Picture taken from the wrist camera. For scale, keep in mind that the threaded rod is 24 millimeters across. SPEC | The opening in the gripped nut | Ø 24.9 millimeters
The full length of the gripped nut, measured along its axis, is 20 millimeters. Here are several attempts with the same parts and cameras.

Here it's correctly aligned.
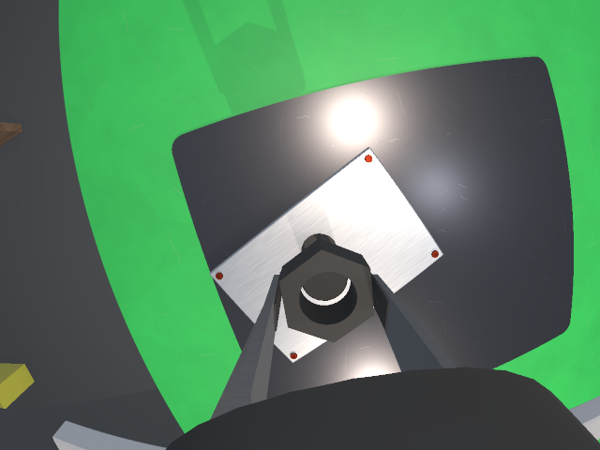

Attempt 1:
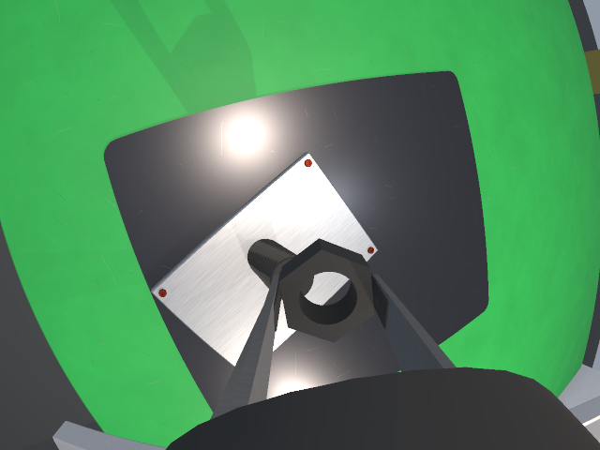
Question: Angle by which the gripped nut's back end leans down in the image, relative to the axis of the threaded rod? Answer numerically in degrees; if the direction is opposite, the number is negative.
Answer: 3

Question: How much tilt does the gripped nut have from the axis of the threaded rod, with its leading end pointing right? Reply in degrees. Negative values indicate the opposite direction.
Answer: 21

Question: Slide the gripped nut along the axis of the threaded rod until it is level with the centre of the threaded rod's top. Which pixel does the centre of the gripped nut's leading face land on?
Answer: (317,277)

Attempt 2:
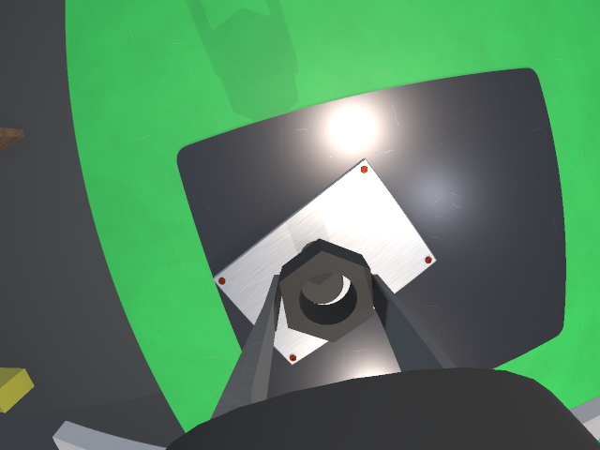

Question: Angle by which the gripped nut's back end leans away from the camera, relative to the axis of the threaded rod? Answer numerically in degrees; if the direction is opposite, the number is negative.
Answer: 3

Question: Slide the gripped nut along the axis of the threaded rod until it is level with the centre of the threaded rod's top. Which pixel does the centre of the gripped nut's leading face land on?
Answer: (323,274)

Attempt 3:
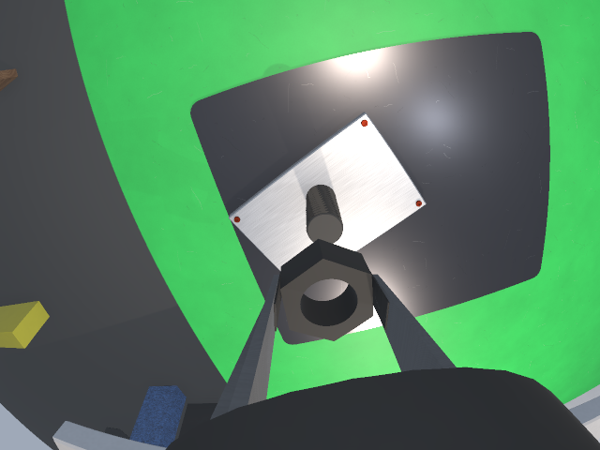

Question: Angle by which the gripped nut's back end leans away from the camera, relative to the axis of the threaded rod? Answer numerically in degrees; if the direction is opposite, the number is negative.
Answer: -5

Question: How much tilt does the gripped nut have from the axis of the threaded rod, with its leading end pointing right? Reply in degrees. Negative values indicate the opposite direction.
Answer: -4

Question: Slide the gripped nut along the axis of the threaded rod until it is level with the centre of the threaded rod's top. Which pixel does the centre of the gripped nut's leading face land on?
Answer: (319,229)

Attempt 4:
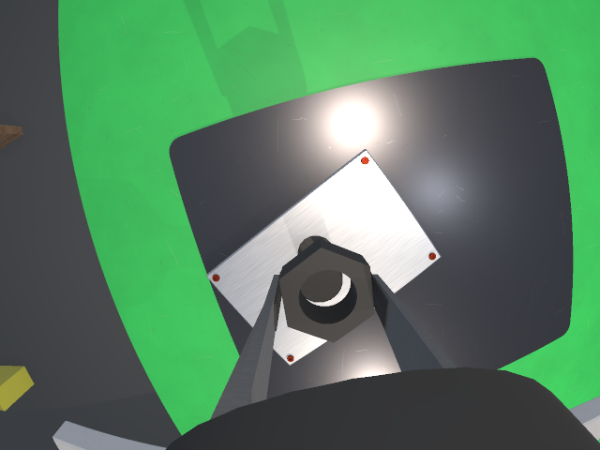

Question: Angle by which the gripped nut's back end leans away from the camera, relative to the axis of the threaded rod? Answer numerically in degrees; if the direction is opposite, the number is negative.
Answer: -2

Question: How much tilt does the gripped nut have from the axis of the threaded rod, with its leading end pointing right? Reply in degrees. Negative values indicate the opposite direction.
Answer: 0

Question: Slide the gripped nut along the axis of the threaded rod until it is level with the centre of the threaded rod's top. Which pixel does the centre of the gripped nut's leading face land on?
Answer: (324,281)

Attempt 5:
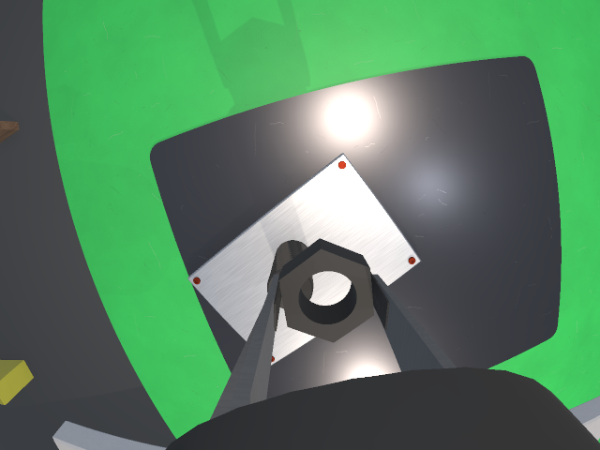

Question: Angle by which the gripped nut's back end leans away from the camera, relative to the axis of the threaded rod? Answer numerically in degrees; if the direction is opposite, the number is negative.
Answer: -2

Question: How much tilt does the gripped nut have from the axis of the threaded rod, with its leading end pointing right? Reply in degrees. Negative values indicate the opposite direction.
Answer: 1

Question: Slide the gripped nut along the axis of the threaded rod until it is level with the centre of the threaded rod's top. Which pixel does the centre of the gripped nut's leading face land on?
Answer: (325,279)

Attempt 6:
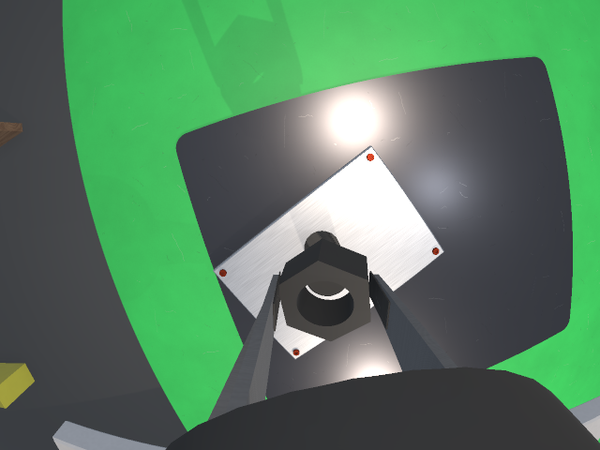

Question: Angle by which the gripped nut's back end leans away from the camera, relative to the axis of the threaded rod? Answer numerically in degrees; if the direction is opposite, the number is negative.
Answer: 11

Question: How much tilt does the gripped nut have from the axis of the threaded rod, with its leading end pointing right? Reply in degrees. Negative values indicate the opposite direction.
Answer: 11

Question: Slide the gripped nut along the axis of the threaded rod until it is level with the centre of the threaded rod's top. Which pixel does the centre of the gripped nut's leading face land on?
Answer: (327,275)

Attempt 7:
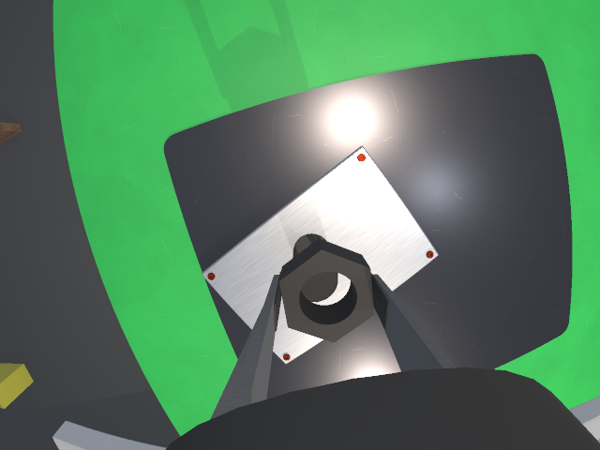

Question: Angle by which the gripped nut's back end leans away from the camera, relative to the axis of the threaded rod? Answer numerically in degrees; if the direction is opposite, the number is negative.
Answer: 0

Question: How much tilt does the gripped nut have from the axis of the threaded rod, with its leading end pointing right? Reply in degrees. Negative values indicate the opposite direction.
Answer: 0

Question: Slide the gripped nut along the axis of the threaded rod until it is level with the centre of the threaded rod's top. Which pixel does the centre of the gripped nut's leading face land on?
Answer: (325,281)
